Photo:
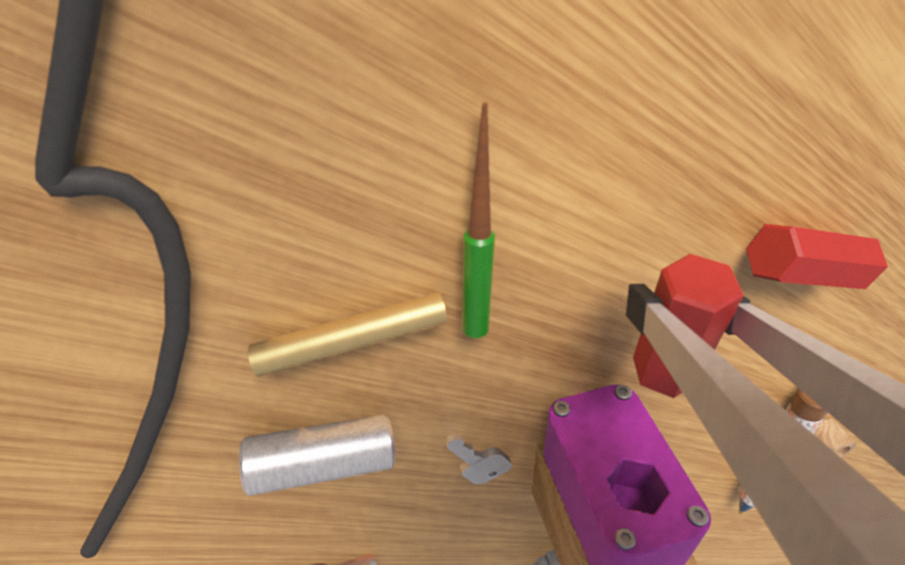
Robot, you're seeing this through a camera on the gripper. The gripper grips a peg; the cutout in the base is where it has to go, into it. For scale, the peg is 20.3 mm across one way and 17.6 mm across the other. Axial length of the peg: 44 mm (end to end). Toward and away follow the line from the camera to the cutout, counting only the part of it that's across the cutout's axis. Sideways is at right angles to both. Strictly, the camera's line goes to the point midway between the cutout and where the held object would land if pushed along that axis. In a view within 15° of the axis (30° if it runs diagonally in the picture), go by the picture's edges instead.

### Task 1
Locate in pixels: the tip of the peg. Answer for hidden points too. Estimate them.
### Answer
(663, 371)

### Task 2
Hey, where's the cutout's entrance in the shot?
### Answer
(638, 485)

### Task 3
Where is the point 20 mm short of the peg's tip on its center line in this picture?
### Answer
(679, 334)

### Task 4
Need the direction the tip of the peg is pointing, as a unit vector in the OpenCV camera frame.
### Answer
[0.07, 0.66, 0.75]

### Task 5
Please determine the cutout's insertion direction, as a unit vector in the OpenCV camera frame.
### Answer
[0.05, 0.72, 0.69]

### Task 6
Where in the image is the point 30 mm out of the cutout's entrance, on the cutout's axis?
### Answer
(656, 439)

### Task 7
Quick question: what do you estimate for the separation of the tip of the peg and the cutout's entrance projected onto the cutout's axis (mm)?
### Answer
41

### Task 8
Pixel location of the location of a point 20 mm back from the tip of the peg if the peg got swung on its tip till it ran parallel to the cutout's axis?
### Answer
(678, 329)

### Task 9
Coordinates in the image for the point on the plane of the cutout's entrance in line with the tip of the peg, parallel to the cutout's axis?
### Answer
(640, 438)

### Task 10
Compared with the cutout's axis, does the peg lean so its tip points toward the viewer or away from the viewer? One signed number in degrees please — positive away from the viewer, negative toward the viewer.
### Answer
5.0

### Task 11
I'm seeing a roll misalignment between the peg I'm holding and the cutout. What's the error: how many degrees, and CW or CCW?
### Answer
14.8° CW

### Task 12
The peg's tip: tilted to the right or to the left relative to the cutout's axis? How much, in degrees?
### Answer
1.9° left

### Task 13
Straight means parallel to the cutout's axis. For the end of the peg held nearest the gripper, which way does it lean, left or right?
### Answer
right

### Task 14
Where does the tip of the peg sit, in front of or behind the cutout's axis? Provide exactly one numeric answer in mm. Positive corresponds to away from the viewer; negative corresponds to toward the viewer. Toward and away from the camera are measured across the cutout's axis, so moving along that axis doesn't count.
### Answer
18

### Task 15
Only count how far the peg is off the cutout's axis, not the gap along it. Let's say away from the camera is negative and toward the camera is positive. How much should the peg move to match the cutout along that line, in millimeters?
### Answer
+18 mm

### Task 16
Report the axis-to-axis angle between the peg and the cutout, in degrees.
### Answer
5.3
